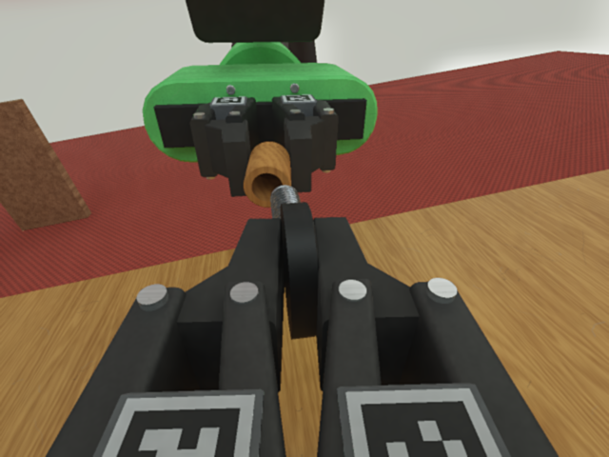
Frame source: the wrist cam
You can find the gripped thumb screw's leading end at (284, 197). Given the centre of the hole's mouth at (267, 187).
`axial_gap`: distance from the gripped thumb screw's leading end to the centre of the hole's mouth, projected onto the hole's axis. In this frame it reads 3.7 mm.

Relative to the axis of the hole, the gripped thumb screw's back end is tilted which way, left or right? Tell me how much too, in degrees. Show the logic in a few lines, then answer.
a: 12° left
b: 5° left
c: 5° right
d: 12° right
Leading end at (284, 197)
30 mm back along its center line: (294, 252)
If it were straight, that would be at (284, 252)
The difference has a component of 10.0 px right
At about 3.81 px/mm, that's 10.0 / 3.81 = 2.6 mm
Its back end leans asin(2.6 / 30) = 5° that way, so its leading end points left
Answer: c
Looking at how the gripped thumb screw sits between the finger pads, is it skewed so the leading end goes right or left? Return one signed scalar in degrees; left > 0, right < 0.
+6
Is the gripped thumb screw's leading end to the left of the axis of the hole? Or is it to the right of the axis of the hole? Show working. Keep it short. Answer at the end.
Leading end at (284, 197), hole at (267, 187)
Gap along the axis ≈ 3.7 mm
Pushed straight in, it lands at (284, 192)
Its miss has a component of 17.4 px right
Scale that way ≈ 2.88 px/mm
Offset = 17.4 / 2.88 = 6.0 mm
Answer: right
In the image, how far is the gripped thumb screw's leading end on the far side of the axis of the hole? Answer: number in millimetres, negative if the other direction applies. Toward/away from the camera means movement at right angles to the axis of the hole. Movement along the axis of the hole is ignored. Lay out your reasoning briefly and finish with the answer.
Leading end at (284, 197), hole at (267, 187)
Gap along the axis ≈ 3.7 mm
Pushed straight in, it lands at (284, 192)
Its miss has a component of 4.0 px to the far side
Scale that way ≈ 2.57 px/mm
Offset = 4.0 / 2.57 = 1.6 mm
Answer: +1.6
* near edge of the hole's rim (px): (267, 173)
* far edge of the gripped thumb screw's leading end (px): (283, 209)
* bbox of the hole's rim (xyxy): [251, 173, 283, 201]
